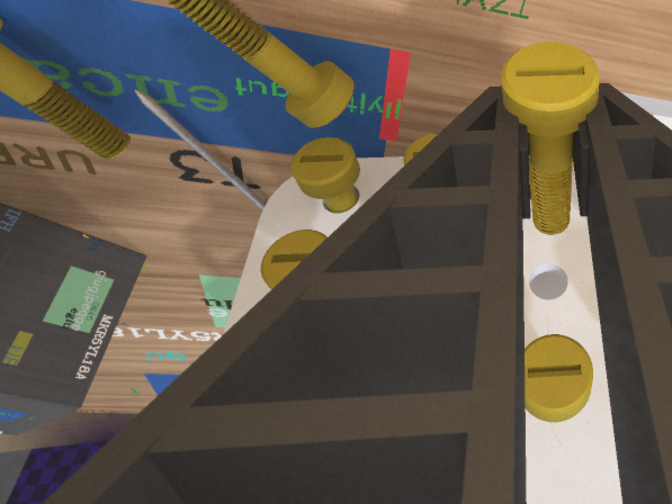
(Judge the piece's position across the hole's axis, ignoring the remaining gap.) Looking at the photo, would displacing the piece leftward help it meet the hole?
Yes
